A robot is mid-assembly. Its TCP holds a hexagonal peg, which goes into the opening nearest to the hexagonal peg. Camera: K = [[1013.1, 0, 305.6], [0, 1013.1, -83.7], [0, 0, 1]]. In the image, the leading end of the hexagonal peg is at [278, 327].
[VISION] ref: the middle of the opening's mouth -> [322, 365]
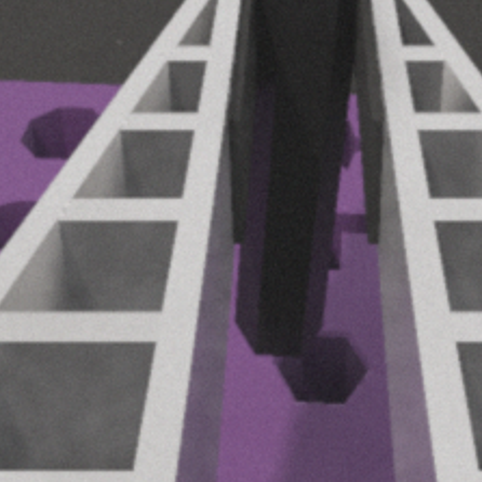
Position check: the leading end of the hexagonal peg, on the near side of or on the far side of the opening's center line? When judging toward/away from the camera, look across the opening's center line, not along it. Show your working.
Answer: Leading end at [278, 327], opening at [322, 365]
Gap along the axis ≈ 12.5 mm
Pushed straight in, it lands at [279, 387]
Its miss has a component of 21.0 px to the near side
Scale that way ≈ 5.62 px/mm
Offset = 21.0 / 5.62 = 3.7 mm
Answer: near side
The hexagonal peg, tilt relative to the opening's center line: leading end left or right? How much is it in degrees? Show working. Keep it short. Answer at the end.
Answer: Leading end at [278, 327]
50 mm back along its center line: [305, 36]
If it were straight, that would be at [273, 35]
The difference has a component of 32.3 px right
At about 8.17 px/mm, that's 32.3 / 8.17 = 4.0 mm
Its top leans asin(4.0 / 50) = 5° that way, so its leading end points left
Answer: left, 5 deg
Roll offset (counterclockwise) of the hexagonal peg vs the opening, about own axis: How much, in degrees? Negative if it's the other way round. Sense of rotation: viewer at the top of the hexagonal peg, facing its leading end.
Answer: 4
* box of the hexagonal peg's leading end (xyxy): [241, 299, 315, 356]
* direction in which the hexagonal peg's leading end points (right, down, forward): [-0.08, 0.89, 0.44]
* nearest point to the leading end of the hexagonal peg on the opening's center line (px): [323, 306]
